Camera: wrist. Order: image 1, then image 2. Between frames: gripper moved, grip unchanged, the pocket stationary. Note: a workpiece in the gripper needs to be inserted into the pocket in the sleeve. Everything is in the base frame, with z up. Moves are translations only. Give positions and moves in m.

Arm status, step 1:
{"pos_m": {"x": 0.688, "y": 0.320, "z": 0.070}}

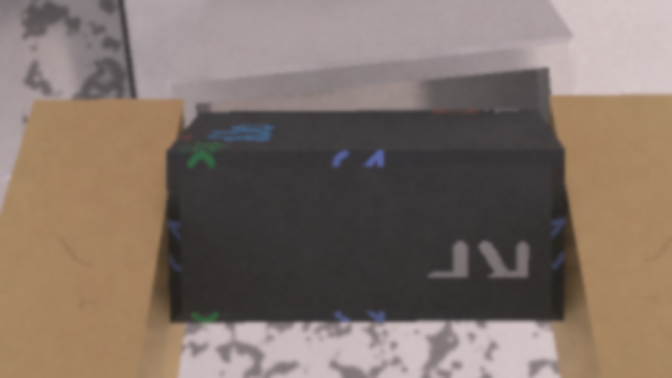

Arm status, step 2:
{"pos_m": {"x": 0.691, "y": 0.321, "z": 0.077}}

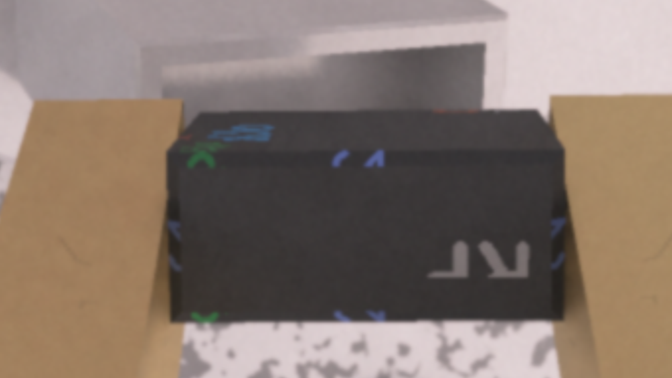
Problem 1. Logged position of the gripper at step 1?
{"x": 0.688, "y": 0.320, "z": 0.070}

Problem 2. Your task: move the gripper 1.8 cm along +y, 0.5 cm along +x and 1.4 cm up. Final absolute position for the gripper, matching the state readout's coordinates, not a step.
{"x": 0.696, "y": 0.339, "z": 0.091}
